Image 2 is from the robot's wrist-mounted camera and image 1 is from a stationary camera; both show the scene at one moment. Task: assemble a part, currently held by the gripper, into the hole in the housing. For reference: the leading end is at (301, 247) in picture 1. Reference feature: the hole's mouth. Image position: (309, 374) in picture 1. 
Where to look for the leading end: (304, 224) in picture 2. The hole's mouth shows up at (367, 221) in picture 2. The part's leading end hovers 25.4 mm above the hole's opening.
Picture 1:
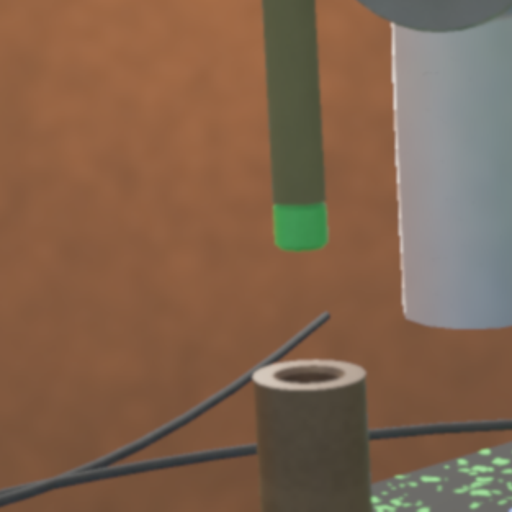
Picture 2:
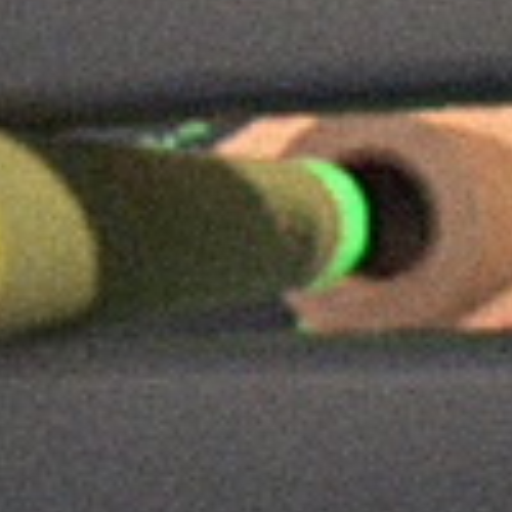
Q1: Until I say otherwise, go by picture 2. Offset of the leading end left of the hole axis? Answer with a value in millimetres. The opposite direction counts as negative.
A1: 0.0
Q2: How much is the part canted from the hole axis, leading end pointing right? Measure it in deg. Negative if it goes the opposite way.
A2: -1
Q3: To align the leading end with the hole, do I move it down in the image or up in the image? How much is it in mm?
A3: 0.0 mm
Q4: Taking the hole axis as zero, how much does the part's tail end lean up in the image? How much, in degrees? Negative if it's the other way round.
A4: 0
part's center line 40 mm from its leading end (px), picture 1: (291, 46)
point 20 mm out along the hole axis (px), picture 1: (303, 274)
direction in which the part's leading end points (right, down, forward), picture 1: [0.06, 1.00, 0.02]
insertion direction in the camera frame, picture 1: [0.06, 1.00, 0.04]
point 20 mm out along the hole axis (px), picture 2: (319, 224)
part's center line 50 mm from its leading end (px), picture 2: (105, 232)
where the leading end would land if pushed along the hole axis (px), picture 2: (367, 221)
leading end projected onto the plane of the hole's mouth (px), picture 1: (309, 374)
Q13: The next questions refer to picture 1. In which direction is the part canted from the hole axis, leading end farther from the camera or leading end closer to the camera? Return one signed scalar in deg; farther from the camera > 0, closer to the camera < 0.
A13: -1
